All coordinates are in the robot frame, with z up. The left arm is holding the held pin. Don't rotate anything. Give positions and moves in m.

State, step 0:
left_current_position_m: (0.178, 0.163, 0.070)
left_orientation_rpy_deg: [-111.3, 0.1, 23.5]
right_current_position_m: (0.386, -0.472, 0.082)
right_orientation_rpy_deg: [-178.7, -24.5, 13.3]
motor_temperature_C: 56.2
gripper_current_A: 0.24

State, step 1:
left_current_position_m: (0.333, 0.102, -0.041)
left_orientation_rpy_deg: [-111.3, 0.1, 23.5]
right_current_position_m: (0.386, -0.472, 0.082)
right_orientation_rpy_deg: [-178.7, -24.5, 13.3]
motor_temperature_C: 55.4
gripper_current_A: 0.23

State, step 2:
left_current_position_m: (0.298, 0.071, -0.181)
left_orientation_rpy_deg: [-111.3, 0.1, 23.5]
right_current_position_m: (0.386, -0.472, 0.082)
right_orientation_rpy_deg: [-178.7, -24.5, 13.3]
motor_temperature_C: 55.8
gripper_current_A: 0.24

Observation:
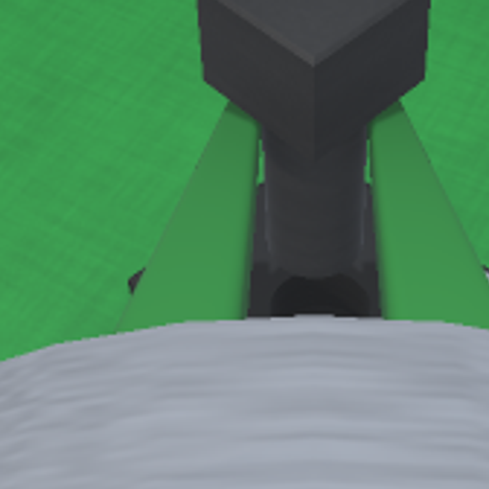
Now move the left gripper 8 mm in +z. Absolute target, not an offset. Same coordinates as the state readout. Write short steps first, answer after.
Now at (0.298, 0.071, -0.181)
Move by (0.000, 0.000, 0.008)
x: 0.298 + 0.000 = 0.298
y: 0.071 + 0.000 = 0.071
z: -0.181 + 0.008 = -0.173
Answer: (0.298, 0.071, -0.173)

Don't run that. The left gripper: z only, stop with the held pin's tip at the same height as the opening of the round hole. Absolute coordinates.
(0.298, 0.071, -0.193)
